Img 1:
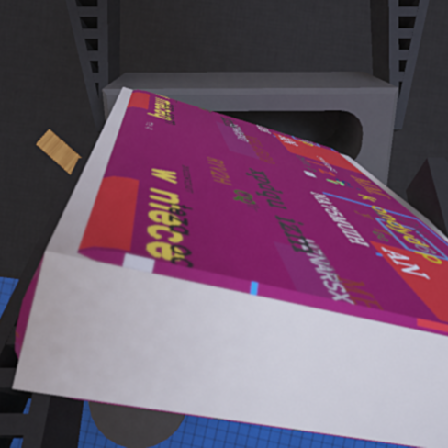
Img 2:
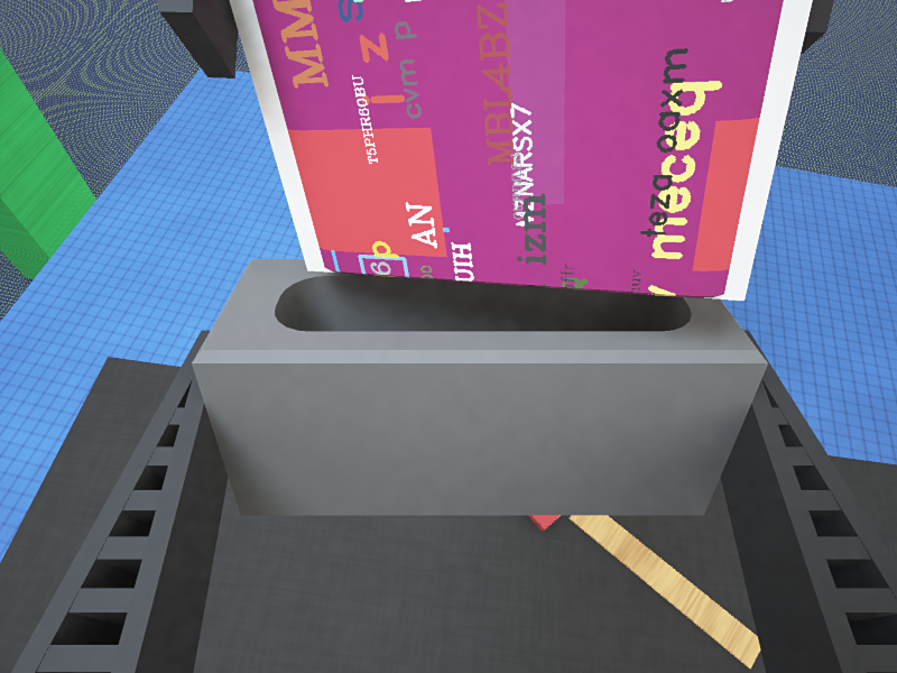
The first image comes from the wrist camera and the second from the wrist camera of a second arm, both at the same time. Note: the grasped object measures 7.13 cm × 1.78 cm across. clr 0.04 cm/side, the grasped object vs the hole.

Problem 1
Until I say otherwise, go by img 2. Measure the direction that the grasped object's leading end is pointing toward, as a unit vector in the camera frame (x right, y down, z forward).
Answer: [0.12, 0.80, 0.59]
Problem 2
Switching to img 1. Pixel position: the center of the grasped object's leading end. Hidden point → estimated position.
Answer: [232, 148]
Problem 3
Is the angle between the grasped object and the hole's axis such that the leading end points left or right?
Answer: Left
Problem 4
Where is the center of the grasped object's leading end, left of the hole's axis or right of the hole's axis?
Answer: Left
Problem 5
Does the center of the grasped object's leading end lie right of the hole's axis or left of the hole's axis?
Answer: Left
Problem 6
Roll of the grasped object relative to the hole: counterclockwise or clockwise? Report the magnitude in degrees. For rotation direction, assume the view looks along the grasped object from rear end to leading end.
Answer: Clockwise, 19.0°
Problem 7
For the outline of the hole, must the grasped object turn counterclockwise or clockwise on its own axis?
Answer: Counterclockwise
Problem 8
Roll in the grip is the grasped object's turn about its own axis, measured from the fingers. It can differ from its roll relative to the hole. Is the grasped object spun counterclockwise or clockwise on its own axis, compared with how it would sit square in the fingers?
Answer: Clockwise
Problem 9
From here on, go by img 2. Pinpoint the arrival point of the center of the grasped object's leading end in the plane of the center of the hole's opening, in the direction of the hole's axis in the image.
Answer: [509, 301]
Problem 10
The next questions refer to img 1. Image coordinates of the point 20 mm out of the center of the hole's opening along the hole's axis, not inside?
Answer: [251, 160]
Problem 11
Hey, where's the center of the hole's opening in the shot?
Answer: [247, 140]
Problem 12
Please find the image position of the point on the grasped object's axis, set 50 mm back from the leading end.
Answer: [268, 218]
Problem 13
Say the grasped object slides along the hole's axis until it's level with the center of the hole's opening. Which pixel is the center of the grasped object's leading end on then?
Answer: [231, 141]
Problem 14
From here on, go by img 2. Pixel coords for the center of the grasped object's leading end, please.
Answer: [513, 260]
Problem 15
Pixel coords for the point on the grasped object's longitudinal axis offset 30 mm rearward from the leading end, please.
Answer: [503, 66]
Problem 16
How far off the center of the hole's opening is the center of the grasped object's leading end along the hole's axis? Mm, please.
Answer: 8.1 mm
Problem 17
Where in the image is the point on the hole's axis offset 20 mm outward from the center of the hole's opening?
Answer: [487, 192]
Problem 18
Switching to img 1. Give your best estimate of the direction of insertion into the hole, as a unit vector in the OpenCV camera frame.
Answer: [-0.03, -0.35, 0.94]
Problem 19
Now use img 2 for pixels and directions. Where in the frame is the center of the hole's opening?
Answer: [481, 301]
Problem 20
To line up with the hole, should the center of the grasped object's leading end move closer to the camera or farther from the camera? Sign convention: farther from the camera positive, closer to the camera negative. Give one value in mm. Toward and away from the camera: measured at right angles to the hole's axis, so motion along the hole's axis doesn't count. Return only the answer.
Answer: -0.7
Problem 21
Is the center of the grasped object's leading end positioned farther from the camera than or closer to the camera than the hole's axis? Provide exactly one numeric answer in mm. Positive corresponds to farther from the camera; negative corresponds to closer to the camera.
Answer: 0.7
